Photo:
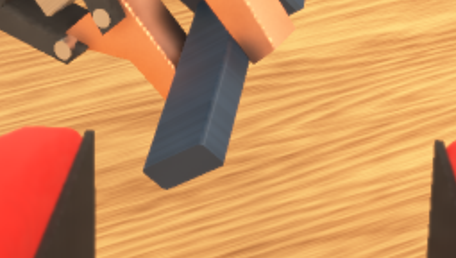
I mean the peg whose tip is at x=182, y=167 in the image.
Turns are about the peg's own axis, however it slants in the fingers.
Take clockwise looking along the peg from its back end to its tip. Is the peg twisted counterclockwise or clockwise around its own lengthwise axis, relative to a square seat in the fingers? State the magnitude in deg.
counterclockwise, 6°

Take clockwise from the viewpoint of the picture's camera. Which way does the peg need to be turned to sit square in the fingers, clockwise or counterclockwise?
counterclockwise

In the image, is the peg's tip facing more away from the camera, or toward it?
toward
